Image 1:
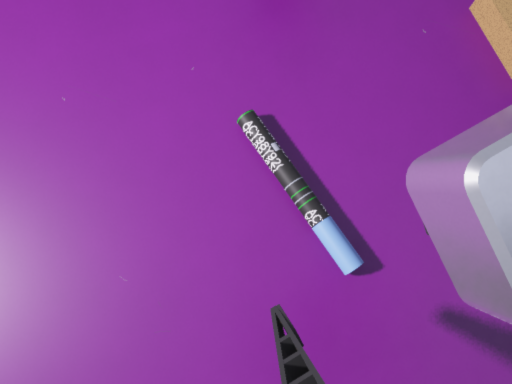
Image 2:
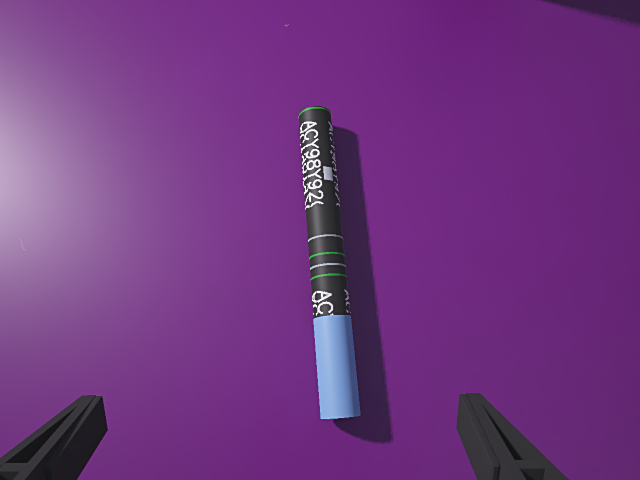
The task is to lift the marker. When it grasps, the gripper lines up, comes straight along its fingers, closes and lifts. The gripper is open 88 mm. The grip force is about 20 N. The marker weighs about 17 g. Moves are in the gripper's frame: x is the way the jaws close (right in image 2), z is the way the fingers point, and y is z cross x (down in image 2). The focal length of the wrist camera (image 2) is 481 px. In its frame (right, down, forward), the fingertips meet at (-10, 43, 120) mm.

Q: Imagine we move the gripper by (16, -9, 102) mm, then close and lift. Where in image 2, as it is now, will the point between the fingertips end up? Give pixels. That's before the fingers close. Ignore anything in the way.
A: (333, 249)

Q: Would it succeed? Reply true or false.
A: true

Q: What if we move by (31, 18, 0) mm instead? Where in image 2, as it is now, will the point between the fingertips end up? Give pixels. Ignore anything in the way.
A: (403, 467)

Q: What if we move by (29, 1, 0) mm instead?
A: (398, 414)

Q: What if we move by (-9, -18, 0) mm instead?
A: (243, 349)

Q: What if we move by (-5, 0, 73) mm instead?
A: (282, 294)
